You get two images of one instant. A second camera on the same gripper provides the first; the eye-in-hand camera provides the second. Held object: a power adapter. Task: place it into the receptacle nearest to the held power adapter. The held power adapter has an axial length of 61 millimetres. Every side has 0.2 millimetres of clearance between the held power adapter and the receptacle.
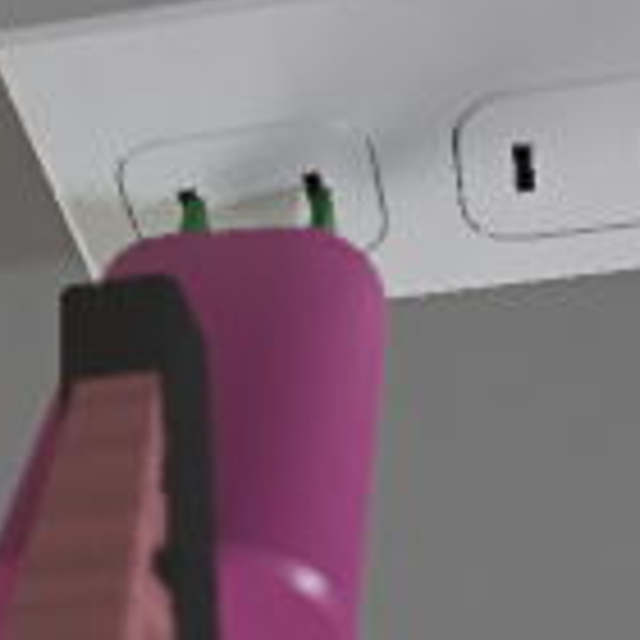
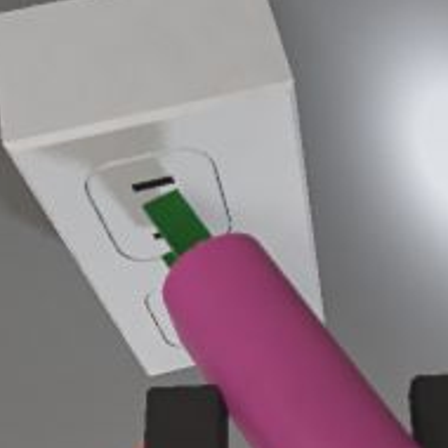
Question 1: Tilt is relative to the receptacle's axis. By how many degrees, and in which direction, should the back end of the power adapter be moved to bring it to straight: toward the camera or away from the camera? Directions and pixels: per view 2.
4.8°, away from the camera

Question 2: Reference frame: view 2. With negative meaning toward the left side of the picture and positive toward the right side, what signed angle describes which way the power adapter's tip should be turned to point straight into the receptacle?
+18.4°

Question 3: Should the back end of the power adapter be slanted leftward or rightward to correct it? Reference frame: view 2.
It should be slanted leftward.

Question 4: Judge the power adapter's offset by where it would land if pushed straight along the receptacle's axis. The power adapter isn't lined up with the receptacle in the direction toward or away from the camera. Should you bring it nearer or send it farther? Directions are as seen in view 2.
Nearer
